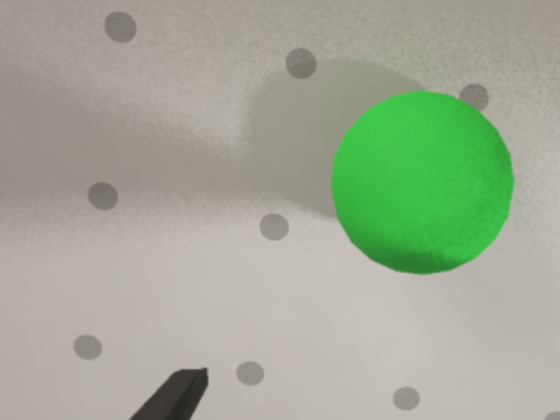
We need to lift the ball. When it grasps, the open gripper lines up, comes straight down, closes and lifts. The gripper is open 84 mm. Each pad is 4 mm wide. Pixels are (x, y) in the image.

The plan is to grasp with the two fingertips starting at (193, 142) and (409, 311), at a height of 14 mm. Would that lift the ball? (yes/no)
no
